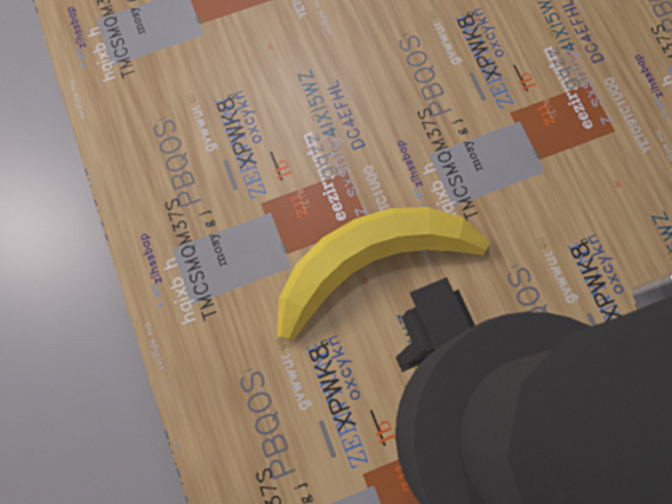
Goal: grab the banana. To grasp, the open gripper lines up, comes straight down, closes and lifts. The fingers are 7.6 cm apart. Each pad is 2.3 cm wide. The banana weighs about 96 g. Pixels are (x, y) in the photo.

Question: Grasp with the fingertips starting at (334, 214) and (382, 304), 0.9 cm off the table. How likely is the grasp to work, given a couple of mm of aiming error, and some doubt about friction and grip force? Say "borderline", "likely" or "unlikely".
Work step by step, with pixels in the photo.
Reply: Way in: clear.
The fingers overlap it by 2.1 cm from their tips.
Width at the pads: 3.4 cm
Once gripped, the pads press on it head-on.
Weight: about 96 g
Center of mass: (370, 251), 1.1 cm horizontally from the middle of where it's gripped
The pads can hold that.
Answer: likely
